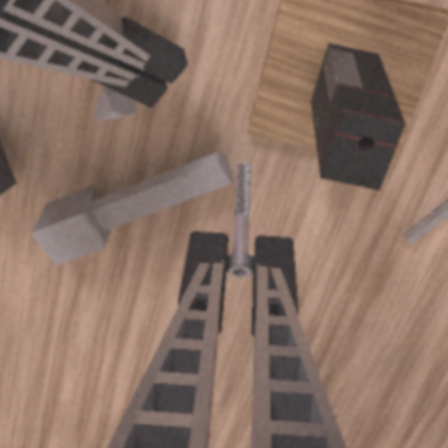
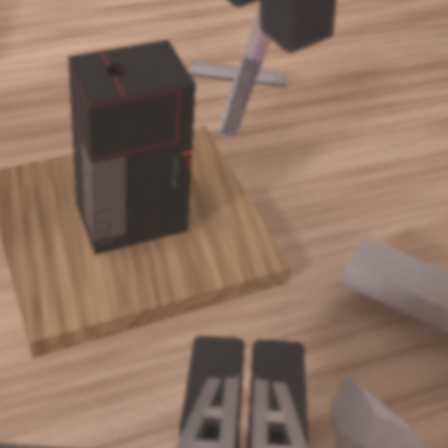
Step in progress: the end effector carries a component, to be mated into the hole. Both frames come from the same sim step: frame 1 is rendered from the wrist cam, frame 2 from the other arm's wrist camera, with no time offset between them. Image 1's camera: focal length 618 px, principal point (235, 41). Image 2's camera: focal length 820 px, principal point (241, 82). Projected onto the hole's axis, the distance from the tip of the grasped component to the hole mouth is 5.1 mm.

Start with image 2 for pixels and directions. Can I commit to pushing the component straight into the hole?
Not yet. Tilt the component's tail end 13° left and 9° closer to the camera, pivoting on its tip. Move the component 22.0 mm left and 25.4 mm farther from the camera. Then push it straight in.
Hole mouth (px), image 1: (366, 143)
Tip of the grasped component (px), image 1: (244, 166)
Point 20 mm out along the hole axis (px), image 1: (378, 189)
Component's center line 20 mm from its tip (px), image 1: (241, 231)
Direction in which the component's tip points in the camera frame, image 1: [0.04, -0.64, 0.77]
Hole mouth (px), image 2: (116, 70)
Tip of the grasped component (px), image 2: (227, 132)
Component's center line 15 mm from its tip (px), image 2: (251, 61)
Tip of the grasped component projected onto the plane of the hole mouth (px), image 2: (225, 152)
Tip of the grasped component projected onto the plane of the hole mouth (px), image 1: (244, 156)
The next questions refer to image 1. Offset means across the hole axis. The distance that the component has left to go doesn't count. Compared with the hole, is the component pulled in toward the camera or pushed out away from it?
Pushed out
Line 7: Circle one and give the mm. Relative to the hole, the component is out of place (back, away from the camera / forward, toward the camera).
Back, away from the camera, 0.9 mm
